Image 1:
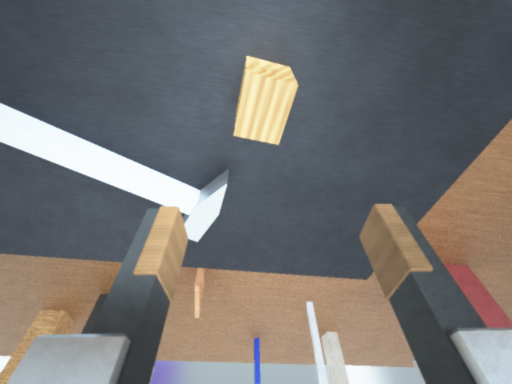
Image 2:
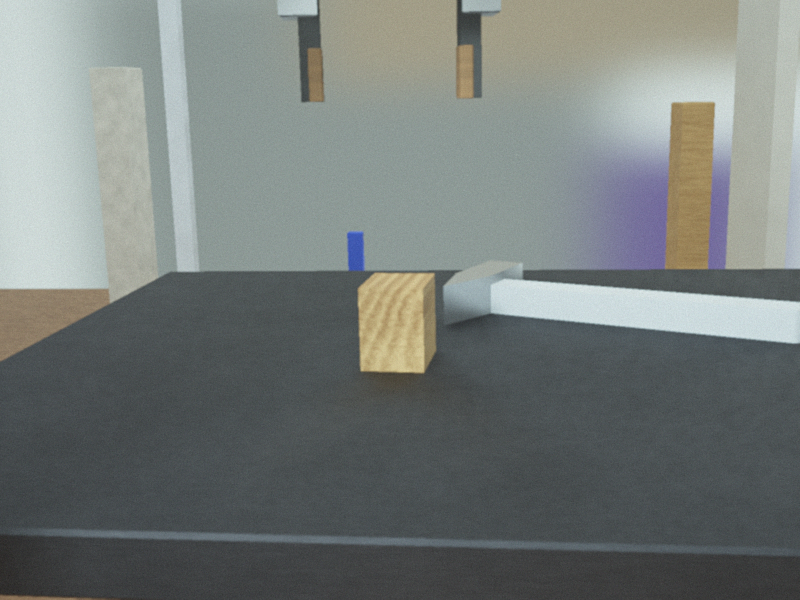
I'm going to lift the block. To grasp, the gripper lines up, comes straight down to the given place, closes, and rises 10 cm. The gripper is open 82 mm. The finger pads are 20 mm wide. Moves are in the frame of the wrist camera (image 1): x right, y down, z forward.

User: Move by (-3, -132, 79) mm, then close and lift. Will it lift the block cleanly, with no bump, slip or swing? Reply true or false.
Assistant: false
